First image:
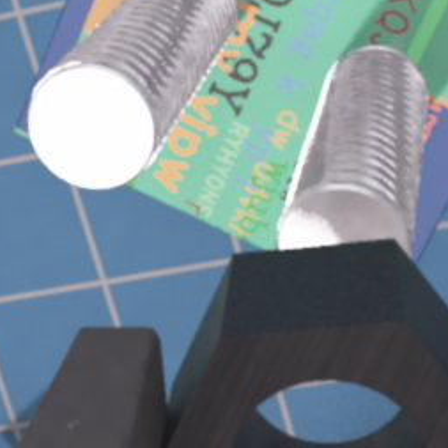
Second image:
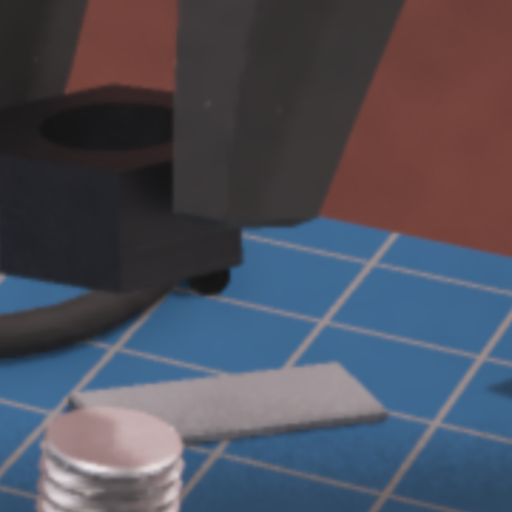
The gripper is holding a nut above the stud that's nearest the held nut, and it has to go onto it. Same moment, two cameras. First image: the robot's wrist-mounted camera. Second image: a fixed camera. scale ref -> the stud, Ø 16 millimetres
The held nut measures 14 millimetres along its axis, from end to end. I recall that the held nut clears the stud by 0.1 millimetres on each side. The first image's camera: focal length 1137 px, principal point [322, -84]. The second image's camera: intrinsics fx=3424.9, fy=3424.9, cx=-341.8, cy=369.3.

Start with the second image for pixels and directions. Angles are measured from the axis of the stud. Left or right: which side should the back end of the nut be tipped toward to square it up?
Right
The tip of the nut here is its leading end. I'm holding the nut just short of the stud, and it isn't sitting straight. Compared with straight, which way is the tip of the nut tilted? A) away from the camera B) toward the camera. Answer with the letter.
B
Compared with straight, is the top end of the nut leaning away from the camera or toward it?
Away
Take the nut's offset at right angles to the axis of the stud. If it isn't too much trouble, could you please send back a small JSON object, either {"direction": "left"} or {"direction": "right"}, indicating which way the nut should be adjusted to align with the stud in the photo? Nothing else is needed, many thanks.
{"direction": "right"}
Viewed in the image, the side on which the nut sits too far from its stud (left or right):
Left
